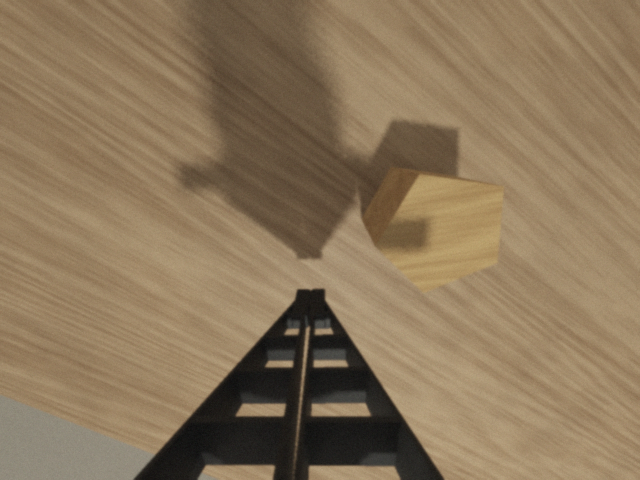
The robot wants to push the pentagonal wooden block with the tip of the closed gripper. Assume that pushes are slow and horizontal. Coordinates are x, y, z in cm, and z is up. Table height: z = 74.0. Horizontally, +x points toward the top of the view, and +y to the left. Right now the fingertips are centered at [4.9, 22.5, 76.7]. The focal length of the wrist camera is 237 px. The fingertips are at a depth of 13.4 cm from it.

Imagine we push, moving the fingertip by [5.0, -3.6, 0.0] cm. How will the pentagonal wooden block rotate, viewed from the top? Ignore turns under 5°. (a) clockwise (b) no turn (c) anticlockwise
a
